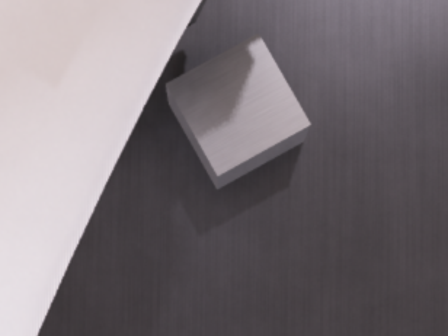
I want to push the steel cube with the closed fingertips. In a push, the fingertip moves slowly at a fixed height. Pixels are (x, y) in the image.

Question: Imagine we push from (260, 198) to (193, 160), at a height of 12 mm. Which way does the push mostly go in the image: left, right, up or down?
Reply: left

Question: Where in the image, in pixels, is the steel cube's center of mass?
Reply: (237, 113)

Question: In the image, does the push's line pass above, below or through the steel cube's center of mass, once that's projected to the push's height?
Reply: Below it

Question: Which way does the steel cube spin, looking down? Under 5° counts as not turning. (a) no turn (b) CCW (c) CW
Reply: c
